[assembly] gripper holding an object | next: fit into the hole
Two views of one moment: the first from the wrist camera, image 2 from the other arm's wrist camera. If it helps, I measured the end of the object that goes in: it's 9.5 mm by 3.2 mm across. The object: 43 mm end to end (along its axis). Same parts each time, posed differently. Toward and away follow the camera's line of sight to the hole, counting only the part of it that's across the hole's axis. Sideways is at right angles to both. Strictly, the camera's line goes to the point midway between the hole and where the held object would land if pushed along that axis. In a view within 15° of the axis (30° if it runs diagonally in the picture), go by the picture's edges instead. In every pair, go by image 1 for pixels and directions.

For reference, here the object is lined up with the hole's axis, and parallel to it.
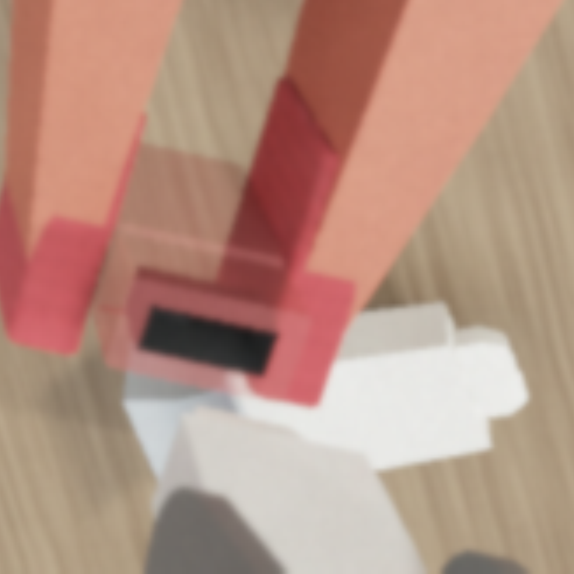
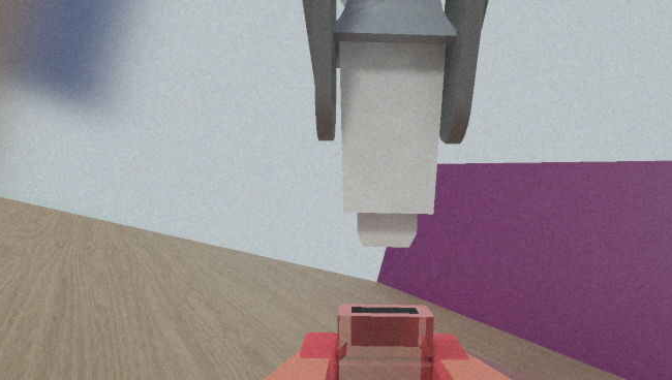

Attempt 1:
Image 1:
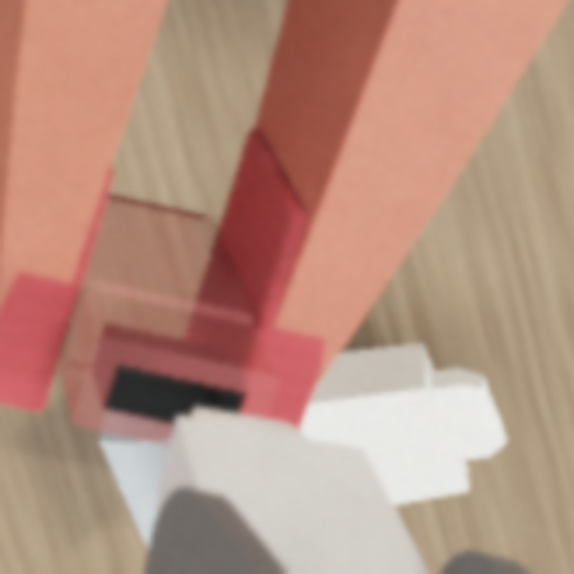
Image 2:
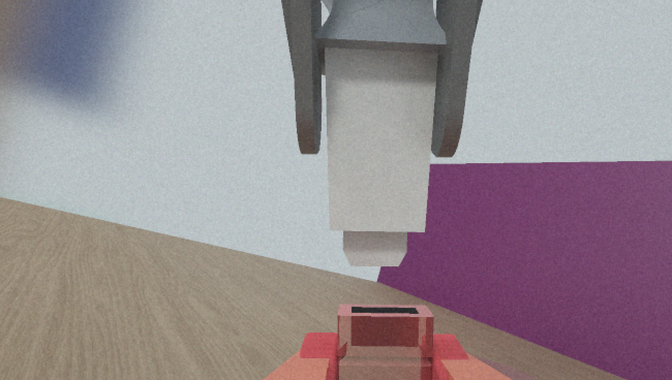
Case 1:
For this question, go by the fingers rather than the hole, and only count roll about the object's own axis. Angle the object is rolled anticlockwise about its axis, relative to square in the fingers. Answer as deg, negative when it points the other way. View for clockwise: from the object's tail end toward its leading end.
3

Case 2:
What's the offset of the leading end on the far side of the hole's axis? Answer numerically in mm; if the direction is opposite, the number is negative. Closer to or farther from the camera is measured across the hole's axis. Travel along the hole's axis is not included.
-3

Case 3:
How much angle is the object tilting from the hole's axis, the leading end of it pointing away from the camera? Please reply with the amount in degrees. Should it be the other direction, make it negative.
0

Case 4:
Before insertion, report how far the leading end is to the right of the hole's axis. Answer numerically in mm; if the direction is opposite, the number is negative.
4

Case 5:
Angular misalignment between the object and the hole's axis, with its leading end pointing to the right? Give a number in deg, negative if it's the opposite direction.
0
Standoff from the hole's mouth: 8 mm

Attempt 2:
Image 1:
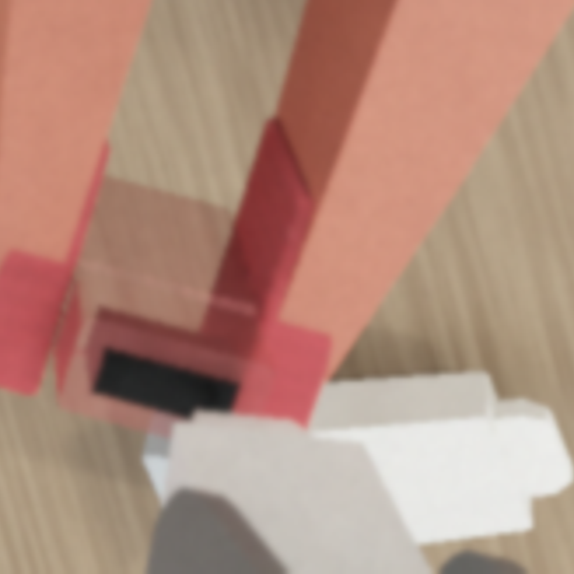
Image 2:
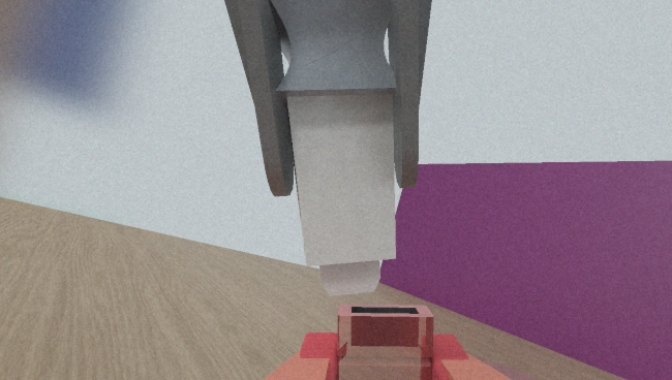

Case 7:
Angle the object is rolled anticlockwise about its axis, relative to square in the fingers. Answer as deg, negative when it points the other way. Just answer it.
8

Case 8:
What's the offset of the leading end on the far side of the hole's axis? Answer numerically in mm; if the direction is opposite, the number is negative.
2

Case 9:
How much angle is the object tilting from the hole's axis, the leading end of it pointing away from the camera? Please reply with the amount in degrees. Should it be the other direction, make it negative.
-2

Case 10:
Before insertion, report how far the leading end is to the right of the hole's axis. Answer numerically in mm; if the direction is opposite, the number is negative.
5

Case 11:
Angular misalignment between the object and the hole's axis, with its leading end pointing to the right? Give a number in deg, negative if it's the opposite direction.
-5
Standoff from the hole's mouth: 3 mm
